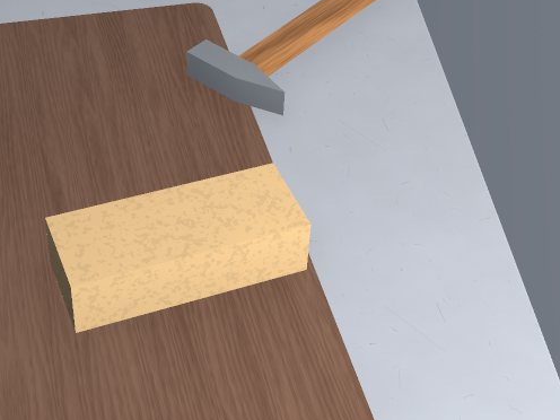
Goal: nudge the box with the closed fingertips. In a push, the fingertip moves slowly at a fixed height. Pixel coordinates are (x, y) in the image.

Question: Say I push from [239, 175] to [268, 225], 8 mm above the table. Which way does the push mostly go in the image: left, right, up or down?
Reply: down

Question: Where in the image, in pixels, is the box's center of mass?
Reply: [178, 244]

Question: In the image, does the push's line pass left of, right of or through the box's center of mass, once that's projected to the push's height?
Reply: Right of it

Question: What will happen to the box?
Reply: It slides, and turns clockwise by about 15° (seen from above).
